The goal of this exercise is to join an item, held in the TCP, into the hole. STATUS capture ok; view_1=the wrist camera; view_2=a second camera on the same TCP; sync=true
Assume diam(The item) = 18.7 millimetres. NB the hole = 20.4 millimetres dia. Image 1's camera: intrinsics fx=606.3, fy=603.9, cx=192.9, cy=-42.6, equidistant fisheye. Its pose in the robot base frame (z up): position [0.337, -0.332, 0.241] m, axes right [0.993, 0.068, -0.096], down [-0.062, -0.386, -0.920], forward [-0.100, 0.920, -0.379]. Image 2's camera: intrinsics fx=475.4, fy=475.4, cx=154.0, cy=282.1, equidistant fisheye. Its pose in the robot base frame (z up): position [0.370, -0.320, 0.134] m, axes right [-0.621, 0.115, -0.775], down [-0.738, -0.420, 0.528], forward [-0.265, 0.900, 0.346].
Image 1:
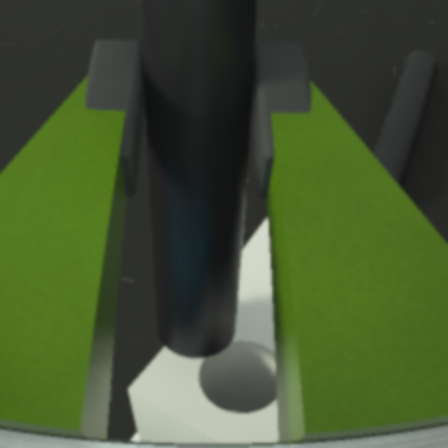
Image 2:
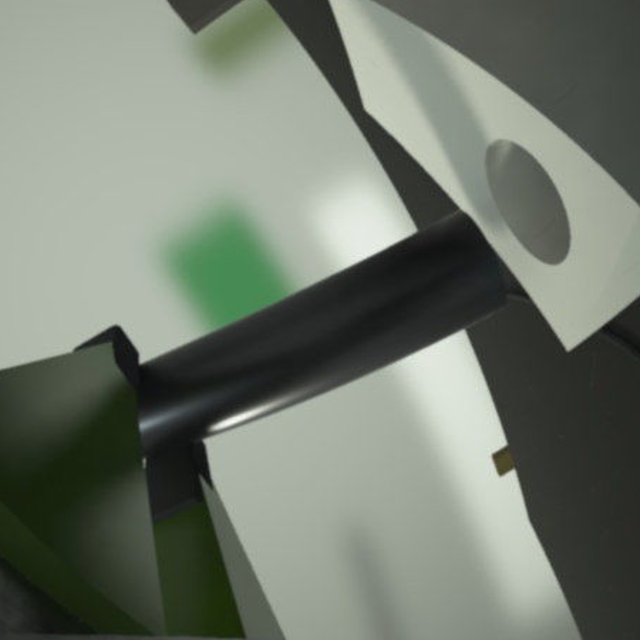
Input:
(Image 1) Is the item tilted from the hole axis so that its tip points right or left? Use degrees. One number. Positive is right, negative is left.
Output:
1
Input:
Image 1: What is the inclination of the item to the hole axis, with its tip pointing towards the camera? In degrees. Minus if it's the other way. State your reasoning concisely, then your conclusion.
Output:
Tip at (196, 327)
50 mm back along its center line: (197, 175)
If it were straight, that would be at (198, 197)
The difference has a component of 24.0 px farther from the camera
At about 3.92 px/mm, that's 24.0 / 3.92 = 6.1 mm
Its rear end leans asin(6.1 / 50) = 7° that way, so its tip points closer to the camera
So: 7
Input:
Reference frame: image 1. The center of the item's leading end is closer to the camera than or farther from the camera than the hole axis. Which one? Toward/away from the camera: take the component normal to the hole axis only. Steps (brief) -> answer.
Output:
Image 1: tip at (196, 327), hole at (241, 376)
Image 2: tip at (481, 259), hole at (525, 203)
Let g be the gap along the axis, d the offset away from image 1's camera, and s the offset to the right in image 1
s ≈ -11.6 mm
In image 1 it looks 10.5 mm out along the axis: 0.41 g + 0.91 d + 0.08 s = 10.5
In image 2 it looks 12.0 mm out along the axis: 0.88 g + 0.4 d - 0.26 s = 12.0
Solving: g = 5.7 mm, d = 10.0 mm
So: Farther
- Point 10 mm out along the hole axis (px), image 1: (244, 359)
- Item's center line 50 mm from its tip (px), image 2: (233, 376)
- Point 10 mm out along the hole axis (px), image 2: (476, 234)
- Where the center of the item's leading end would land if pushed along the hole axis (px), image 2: (504, 244)
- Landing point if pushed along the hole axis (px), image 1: (196, 338)
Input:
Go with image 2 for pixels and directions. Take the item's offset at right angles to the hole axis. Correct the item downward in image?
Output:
No
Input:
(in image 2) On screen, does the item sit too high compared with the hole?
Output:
No
